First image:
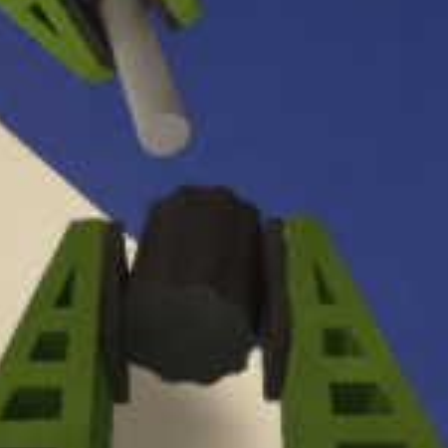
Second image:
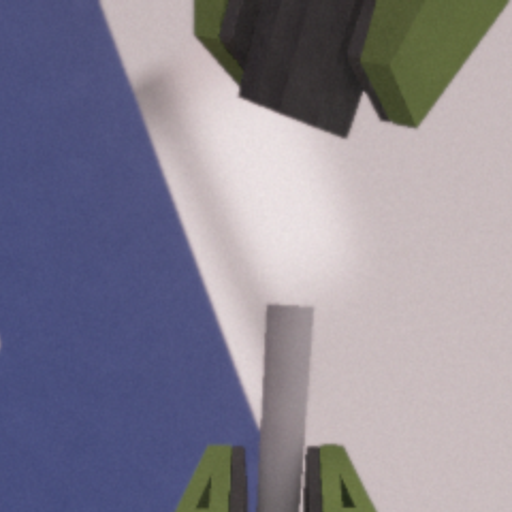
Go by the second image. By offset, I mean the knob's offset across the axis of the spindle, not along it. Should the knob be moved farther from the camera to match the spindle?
Yes
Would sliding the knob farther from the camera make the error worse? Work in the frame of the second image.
No
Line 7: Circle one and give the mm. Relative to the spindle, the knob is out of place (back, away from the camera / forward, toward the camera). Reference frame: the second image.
Forward, toward the camera, 2.2 mm
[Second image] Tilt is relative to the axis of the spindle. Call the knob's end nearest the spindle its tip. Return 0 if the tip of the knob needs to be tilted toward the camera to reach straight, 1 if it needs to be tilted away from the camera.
0
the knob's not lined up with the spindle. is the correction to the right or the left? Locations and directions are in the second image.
to the right
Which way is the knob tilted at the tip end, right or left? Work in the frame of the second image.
Left
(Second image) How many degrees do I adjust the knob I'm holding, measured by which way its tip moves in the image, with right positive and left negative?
15°
